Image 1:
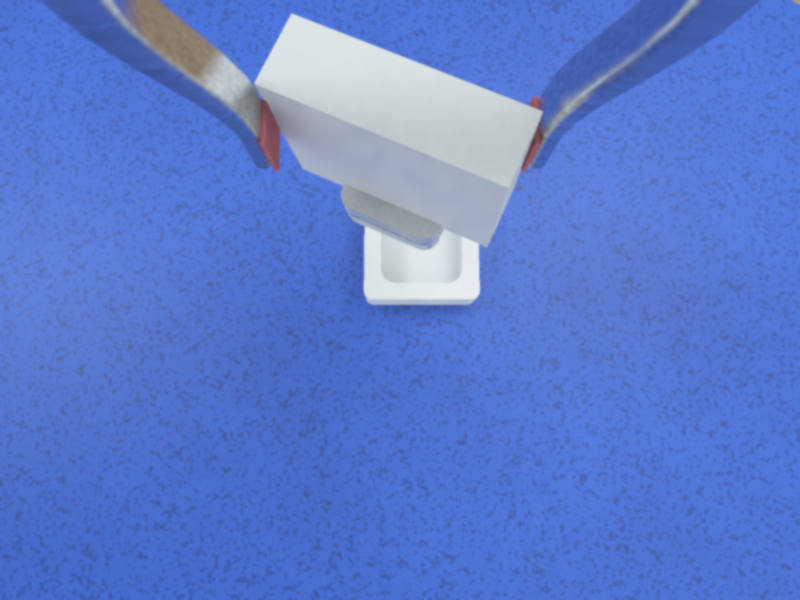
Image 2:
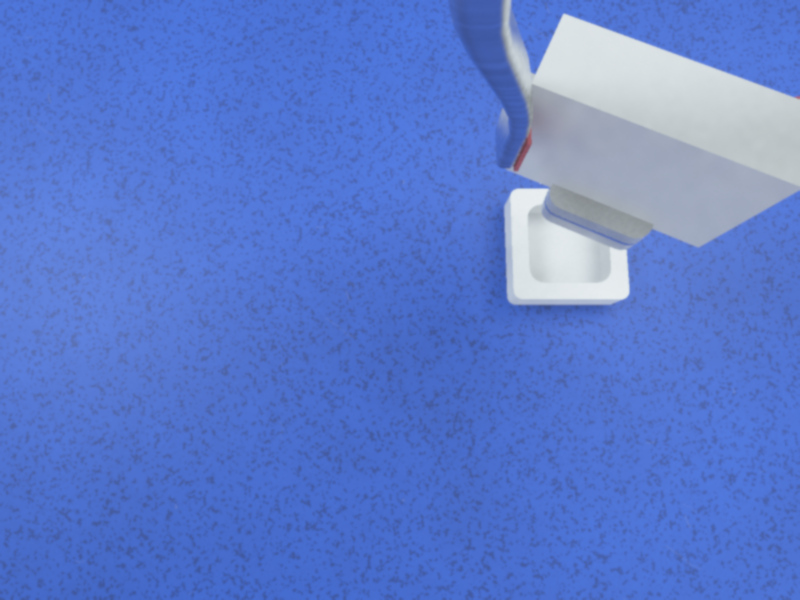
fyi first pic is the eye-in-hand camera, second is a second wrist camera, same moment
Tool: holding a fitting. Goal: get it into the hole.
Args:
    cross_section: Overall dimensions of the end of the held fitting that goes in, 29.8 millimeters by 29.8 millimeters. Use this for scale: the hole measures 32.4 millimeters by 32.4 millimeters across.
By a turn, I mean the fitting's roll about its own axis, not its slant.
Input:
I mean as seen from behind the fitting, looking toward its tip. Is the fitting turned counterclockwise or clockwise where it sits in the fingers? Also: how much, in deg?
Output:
Clockwise, 25°

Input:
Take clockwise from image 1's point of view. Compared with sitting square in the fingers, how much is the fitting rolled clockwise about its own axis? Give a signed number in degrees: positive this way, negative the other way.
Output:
25

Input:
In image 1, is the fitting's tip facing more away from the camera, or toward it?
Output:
Away
